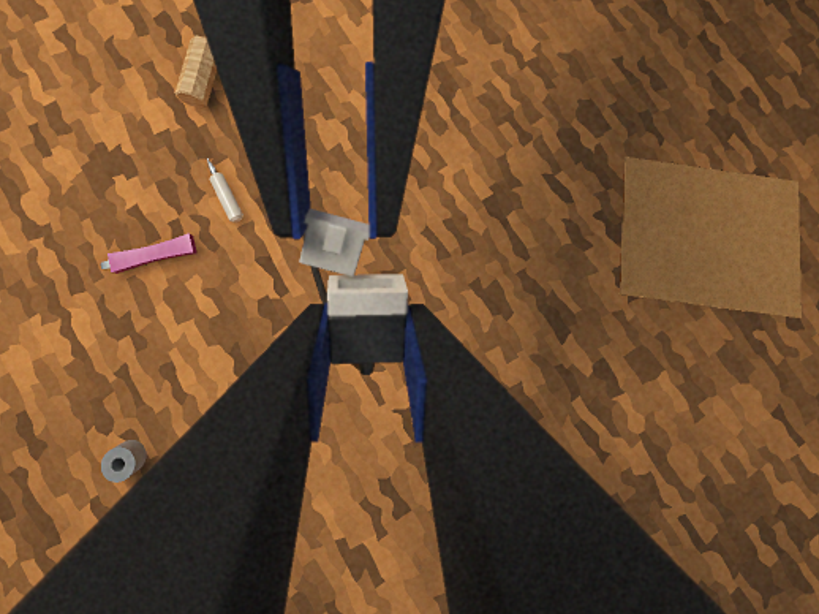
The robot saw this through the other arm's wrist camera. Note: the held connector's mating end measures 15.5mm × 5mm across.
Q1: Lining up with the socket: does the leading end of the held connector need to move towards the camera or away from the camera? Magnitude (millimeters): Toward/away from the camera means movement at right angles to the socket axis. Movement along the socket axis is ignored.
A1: 3.9 mm towards
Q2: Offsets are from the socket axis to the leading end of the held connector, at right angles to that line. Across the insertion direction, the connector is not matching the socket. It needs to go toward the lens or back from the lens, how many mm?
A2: Toward the lens, 3.9 mm.
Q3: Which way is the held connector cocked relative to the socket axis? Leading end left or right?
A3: left
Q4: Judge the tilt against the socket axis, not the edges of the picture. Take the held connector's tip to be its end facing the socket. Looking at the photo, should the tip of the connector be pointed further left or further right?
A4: It should be pointed further right.
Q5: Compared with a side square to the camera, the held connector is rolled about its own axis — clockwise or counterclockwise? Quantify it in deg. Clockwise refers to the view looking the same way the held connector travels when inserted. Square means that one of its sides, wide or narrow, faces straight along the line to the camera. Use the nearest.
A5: 1° clockwise
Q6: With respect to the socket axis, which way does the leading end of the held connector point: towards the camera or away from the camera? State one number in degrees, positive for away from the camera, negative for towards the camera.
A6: 6
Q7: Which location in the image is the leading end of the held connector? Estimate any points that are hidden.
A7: (327, 266)
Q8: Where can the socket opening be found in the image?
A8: (366, 283)
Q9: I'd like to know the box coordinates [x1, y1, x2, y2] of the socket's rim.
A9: [337, 278, 397, 289]
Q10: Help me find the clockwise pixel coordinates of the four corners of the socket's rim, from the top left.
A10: (337, 279), (395, 278), (397, 287), (337, 289)
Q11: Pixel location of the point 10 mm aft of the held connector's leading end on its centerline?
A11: (335, 234)
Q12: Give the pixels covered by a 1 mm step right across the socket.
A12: 3.6
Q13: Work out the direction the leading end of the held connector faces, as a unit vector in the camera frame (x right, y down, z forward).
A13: [-0.26, 0.84, 0.47]
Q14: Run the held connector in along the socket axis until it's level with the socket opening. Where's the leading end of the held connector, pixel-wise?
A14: (328, 278)
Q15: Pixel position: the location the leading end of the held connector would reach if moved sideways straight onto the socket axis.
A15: (367, 271)
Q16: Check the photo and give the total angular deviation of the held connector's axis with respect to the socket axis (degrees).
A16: 16
